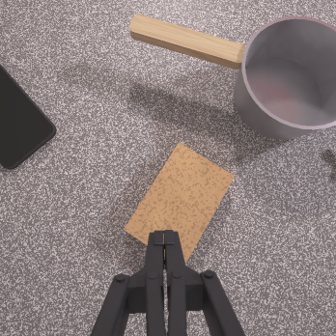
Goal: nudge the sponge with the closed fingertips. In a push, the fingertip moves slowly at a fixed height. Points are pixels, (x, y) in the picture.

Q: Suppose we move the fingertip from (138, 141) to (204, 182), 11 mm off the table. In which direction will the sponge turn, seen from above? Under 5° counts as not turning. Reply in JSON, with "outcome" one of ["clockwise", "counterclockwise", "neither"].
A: {"outcome": "clockwise"}
